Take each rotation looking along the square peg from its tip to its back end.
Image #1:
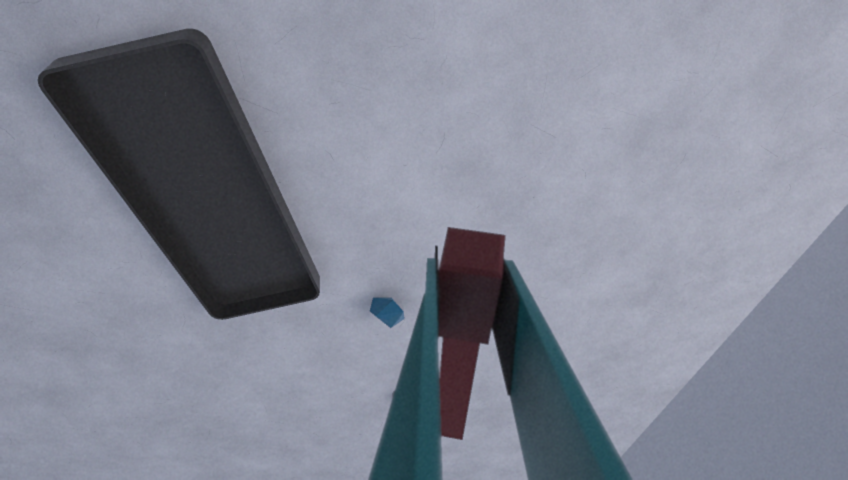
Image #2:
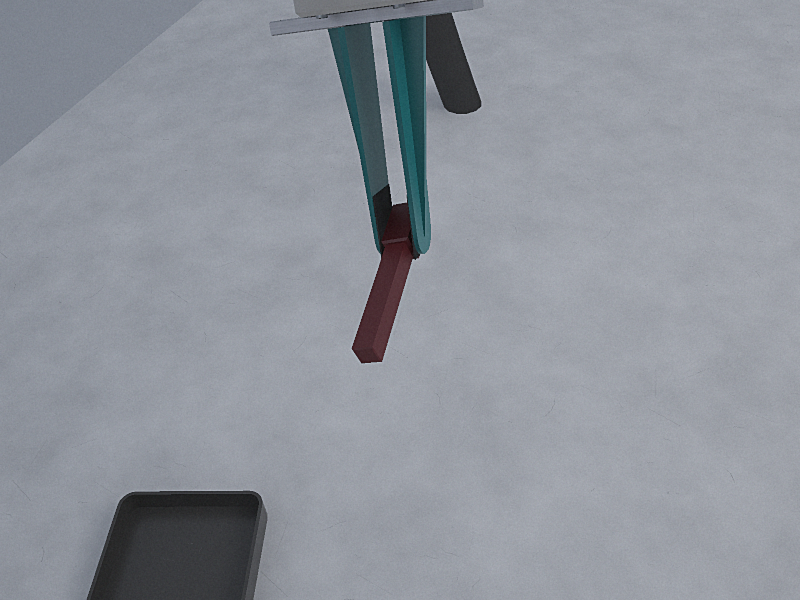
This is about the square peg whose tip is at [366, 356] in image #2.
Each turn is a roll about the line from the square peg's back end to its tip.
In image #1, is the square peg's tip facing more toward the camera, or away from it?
away

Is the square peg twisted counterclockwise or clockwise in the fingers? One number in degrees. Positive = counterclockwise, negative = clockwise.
9

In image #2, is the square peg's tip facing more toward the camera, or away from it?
toward
